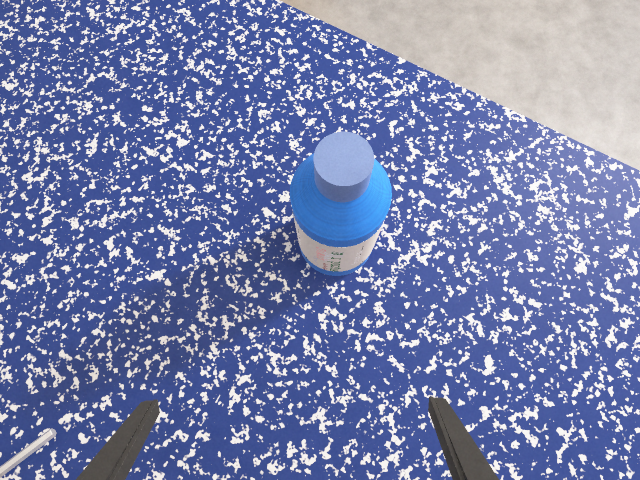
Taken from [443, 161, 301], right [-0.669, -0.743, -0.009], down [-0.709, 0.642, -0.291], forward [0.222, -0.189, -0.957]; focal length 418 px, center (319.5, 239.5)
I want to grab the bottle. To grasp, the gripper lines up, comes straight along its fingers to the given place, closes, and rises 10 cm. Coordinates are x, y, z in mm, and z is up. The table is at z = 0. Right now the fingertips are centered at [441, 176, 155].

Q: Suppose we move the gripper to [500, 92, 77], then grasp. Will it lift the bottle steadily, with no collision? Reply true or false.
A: true

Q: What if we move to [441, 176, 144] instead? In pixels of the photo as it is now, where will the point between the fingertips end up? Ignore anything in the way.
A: [295, 401]

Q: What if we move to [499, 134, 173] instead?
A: [272, 182]

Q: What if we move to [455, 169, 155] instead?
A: [285, 357]
